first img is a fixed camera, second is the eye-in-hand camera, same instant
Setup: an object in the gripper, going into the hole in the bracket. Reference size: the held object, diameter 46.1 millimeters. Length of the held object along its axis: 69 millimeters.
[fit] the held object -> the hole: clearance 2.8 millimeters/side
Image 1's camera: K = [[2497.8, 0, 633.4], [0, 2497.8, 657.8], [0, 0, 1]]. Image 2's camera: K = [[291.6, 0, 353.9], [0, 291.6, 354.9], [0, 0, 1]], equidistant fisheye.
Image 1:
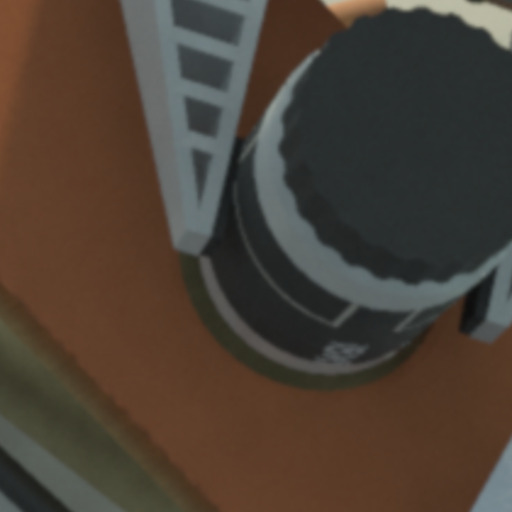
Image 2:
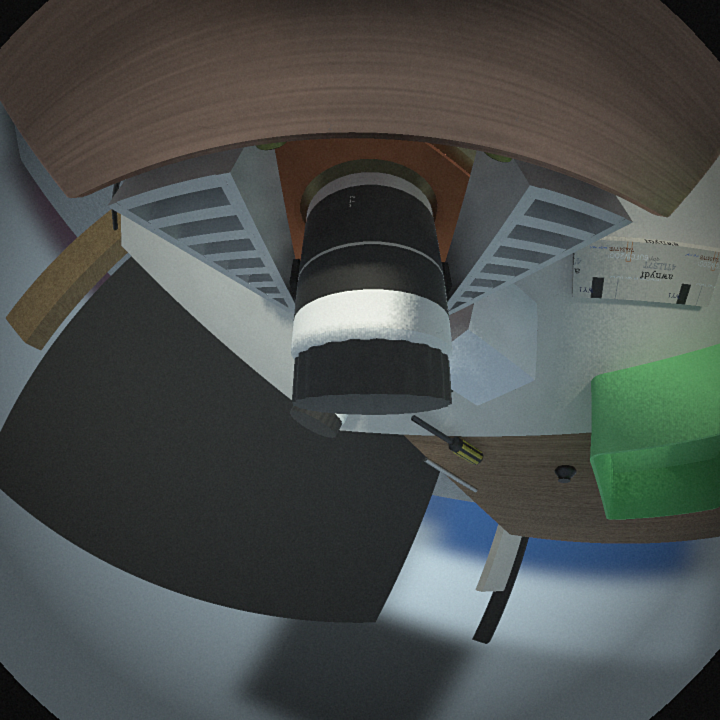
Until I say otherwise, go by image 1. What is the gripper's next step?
It's lined up and straight, so slide it straight in.
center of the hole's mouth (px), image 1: [316, 255]
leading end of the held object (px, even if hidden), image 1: [317, 257]
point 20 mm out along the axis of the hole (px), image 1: [345, 223]
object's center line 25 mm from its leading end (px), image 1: [354, 216]
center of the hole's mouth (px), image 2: [369, 216]
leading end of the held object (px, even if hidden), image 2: [369, 217]
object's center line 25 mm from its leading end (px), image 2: [370, 271]
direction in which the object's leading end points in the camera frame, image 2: [0.01, -0.95, 0.30]
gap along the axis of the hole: 0.2 mm
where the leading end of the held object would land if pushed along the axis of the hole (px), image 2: [369, 216]
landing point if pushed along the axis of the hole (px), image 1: [317, 257]
